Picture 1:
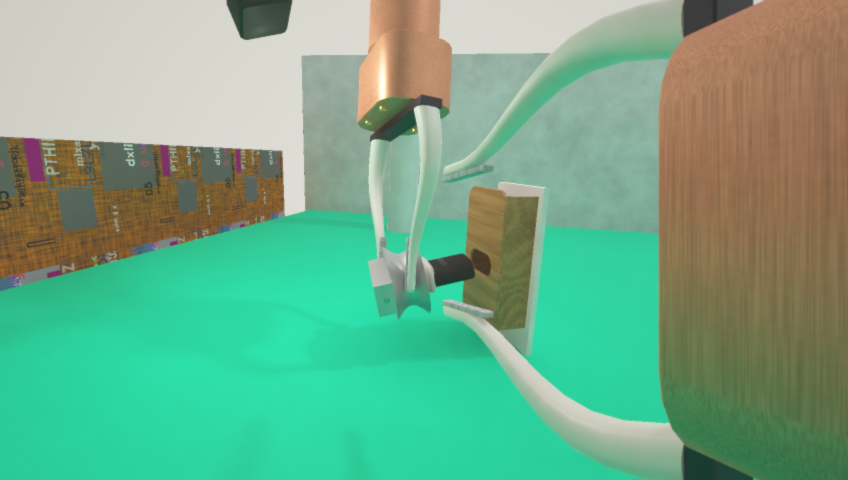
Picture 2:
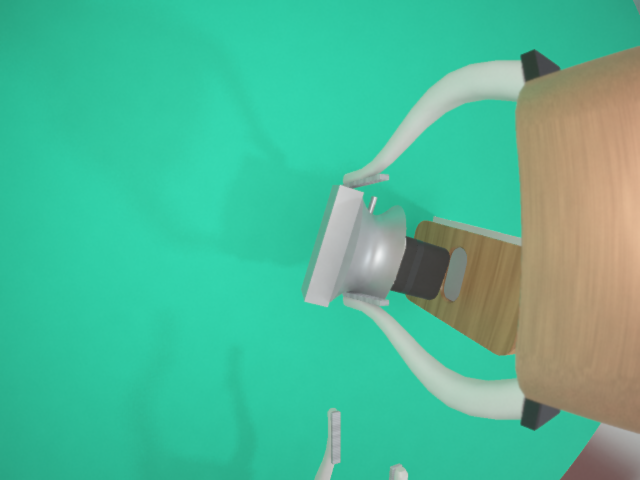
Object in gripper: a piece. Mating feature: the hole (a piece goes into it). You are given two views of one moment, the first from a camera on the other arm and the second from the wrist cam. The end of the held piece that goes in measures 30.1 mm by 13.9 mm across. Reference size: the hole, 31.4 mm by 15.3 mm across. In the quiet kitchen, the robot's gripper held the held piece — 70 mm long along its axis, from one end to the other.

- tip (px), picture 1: (468, 265)
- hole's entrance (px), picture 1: (479, 262)
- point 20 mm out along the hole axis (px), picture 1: (454, 263)
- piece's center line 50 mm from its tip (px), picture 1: (400, 280)
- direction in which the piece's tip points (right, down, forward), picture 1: [0.97, -0.21, 0.13]
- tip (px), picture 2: (438, 274)
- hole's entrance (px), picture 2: (453, 274)
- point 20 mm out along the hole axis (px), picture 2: (426, 272)
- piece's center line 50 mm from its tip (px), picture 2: (355, 251)
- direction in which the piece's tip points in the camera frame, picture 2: [0.95, 0.27, 0.17]
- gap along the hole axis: 9.6 mm
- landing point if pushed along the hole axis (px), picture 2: (451, 275)
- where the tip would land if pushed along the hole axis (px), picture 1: (480, 264)

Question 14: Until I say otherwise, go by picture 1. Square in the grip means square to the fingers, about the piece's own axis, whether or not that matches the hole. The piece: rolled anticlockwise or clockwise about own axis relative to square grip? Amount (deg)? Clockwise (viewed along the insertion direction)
clockwise, 9 degrees

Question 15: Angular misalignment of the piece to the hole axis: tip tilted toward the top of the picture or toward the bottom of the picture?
up

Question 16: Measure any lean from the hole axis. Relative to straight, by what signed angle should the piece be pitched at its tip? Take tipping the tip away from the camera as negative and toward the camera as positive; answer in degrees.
-11°

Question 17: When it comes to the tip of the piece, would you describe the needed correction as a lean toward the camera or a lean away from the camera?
Away
